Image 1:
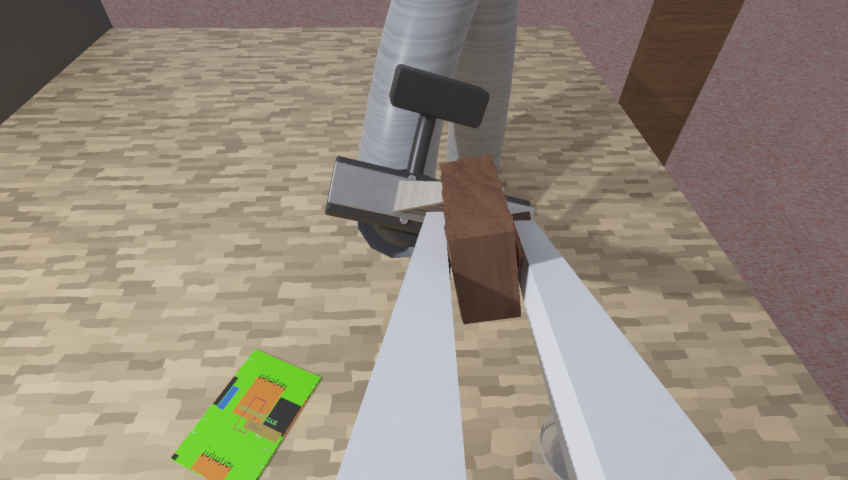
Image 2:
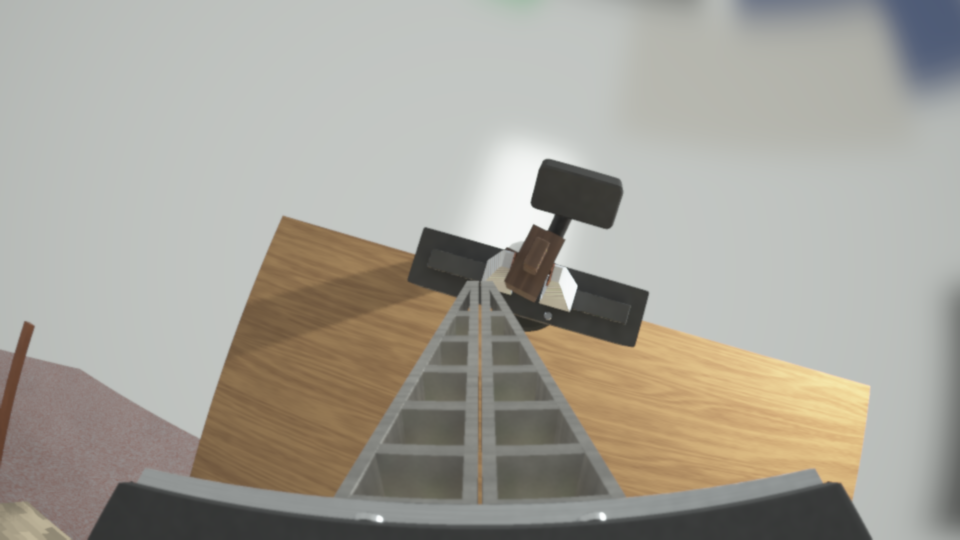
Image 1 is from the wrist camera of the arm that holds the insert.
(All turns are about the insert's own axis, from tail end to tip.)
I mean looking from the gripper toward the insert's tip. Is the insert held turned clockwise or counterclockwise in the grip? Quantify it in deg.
Counterclockwise, 11°
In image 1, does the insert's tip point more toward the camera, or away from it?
Away
